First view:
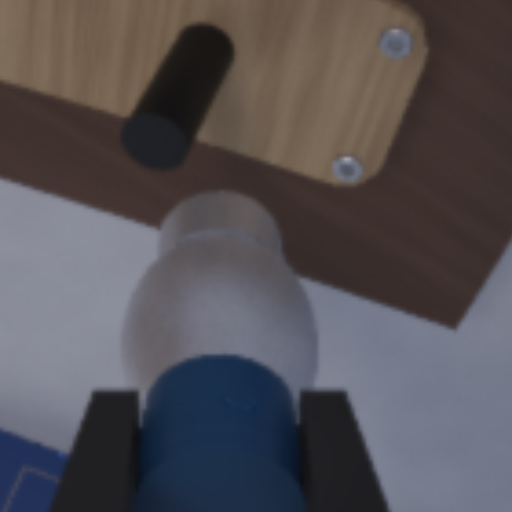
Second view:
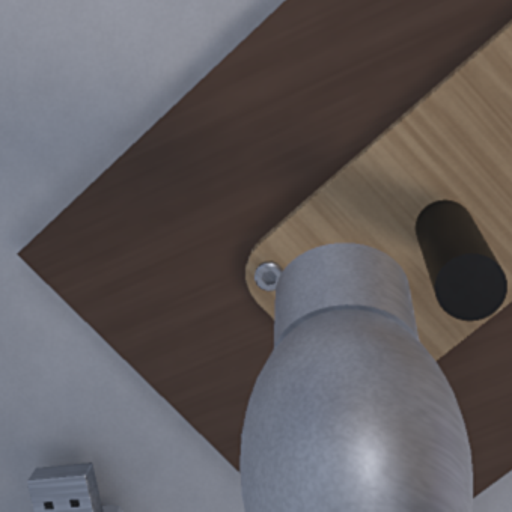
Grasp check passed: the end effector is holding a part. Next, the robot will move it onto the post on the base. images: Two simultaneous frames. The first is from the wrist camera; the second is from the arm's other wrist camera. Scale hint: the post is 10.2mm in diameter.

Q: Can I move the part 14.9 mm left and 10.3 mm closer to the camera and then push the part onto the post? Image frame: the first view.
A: No. Tilt the part's rear end 9° left and 19° farther from the camera, pivoting on its leading end. Then make that move, and push it straight on.
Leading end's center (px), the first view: (219, 245)
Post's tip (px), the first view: (154, 143)
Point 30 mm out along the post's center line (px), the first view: (77, 290)
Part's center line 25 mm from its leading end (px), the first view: (219, 343)
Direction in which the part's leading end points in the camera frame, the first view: [0.00, -0.57, 0.82]
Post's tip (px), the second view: (471, 287)
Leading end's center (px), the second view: (342, 293)
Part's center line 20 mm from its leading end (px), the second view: (351, 415)
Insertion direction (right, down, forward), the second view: [0.05, -0.21, 0.98]
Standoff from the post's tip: 3.3 mm
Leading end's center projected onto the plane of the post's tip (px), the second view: (341, 283)
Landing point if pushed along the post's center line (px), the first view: (225, 230)
